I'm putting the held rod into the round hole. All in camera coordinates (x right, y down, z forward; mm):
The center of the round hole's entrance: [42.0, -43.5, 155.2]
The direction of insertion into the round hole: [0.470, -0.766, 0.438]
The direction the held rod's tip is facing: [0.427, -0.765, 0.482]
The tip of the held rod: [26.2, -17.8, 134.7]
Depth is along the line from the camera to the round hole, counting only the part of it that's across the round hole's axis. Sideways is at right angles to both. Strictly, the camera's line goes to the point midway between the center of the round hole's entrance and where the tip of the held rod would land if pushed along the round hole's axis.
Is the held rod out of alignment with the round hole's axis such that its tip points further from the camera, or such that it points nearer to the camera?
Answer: Further

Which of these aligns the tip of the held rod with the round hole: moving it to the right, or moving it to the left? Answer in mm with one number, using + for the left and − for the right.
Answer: 0.5

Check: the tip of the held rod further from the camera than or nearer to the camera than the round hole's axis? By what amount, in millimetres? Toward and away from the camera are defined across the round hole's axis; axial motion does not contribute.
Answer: Nearer, 5.2 mm

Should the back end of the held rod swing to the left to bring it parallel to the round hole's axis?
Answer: Yes
